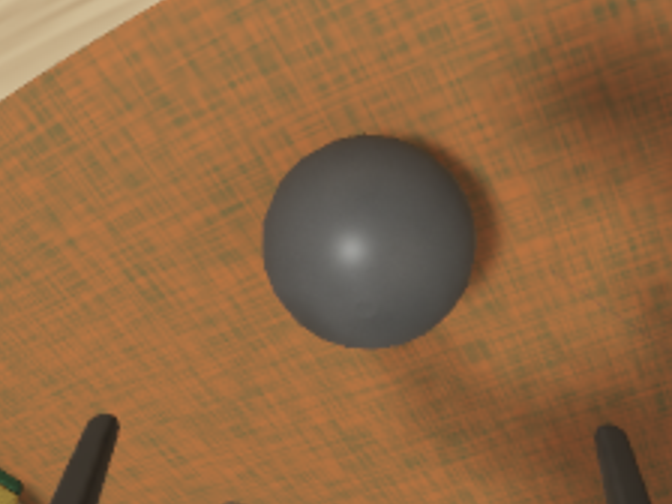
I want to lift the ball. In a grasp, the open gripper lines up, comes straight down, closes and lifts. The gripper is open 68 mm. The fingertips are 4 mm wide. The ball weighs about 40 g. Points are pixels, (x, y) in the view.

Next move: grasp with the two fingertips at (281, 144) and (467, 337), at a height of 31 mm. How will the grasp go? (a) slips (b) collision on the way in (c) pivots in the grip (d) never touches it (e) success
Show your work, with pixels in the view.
Way in: clear.
The fingers overlap it by 19 mm from their tips.
Width at the pads: 47 mm
Once gripped, the pads press on it about 15° from head-on.
Weight: about 40 g
Center of mass: (369, 242), 4 mm horizontally from the middle of where it's gripped
The pads can hold that.
Answer: e
